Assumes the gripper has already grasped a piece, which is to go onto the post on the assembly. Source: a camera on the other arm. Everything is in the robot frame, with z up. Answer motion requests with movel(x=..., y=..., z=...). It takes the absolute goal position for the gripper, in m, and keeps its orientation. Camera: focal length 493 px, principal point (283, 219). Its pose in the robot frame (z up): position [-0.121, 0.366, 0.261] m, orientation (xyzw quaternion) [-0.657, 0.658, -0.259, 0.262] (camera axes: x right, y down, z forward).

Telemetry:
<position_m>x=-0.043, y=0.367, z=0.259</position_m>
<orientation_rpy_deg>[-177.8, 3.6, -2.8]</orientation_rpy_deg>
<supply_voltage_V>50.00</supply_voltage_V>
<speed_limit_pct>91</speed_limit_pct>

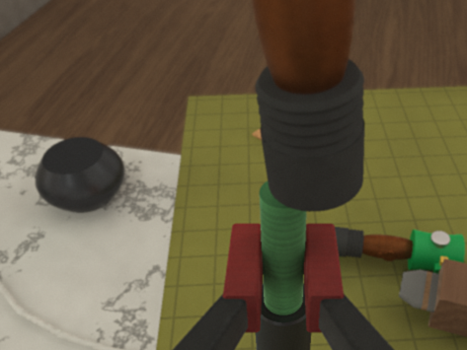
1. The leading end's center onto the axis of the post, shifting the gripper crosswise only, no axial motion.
movel(x=-0.043, y=0.374, z=0.259)
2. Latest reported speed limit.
91%
